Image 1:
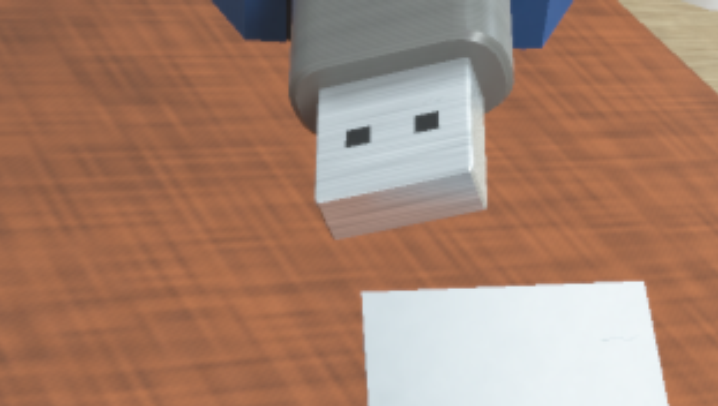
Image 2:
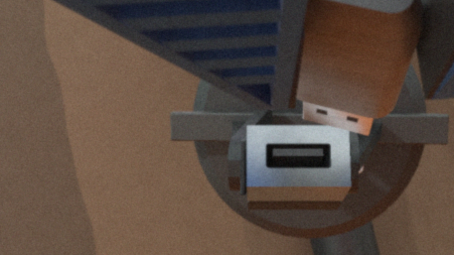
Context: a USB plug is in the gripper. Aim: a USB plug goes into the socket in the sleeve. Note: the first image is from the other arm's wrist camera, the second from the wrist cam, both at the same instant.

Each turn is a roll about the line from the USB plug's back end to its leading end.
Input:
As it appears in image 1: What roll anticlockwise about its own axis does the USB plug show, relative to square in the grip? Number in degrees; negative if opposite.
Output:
21
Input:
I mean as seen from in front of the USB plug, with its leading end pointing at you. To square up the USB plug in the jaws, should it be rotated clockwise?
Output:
yes
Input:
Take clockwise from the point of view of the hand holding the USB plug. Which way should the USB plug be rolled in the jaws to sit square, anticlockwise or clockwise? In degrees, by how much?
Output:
21° anticlockwise
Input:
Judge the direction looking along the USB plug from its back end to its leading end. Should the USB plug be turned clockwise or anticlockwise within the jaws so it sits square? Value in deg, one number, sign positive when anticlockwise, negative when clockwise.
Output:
21
